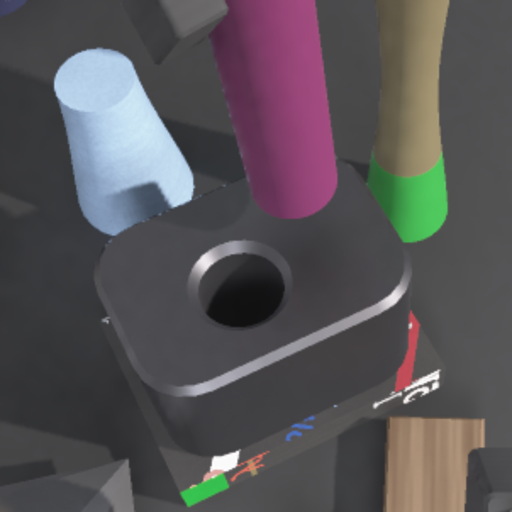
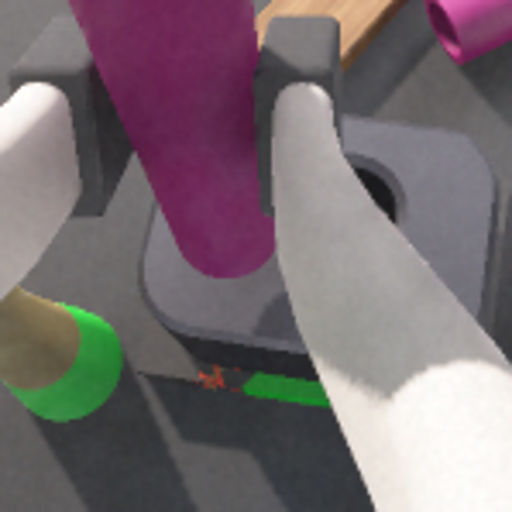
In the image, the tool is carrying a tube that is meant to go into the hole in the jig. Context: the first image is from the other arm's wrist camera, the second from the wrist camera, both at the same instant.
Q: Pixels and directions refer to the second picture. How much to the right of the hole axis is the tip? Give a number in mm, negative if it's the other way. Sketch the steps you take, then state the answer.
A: Tip at (228, 227), hole at (346, 210)
Gap along the axis ≈ 10.1 mm
Pushed straight in, it lands at (237, 245)
Its miss has a component of 114.7 px to the left
Scale that way ≈ 6.3 px/mm
Offset = 114.7 / 6.3 = 18.2 mm
Answer: -18.2

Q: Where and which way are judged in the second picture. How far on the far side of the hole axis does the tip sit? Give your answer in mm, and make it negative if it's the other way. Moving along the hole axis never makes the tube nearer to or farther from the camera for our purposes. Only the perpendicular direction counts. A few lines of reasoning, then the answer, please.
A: The second picture: tip at (228, 227), hole at (346, 210)
The first picture: tip at (293, 181), hole at (239, 284)
Let g be the gap along the axis, d the offset away from the second picture's camera, and s the offset to the right in the second picture
s ≈ -18.2 mm
In the second picture it looks -0.1 mm out along the axis: 0.31 g + 0.94 d + 0.16 s = -0.1
In the first picture it looks 15.3 mm out along the axis: 0.57 g - 0.64 d - 0.51 s = 15.3
Solving: g = 10.2 mm, d = -0.4 mm
Answer: -0.4

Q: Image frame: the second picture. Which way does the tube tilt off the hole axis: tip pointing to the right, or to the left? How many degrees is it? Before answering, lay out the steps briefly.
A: Tip at (228, 227)
50 mm back along its center line: (188, 84)
If it were straight, that would be at (163, 90)
The difference has a component of 26.2 px to the right
At about 9.48 px/mm, that's 26.2 / 9.48 = 2.8 mm
Its rear end leans asin(2.8 / 50) = 3° that way, so its tip points to the left
Answer: Left, 3°
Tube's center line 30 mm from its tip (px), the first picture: (267, 52)
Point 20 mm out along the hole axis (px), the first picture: (221, 215)
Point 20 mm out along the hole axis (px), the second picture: (341, 167)
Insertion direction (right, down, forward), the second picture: [0.00, 0.41, 0.91]
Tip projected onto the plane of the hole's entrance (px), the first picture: (298, 217)

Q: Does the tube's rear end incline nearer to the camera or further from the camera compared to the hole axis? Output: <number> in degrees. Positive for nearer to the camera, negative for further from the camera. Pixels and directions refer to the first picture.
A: +2

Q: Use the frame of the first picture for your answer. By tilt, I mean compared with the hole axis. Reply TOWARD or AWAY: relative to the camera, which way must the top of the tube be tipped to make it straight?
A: AWAY
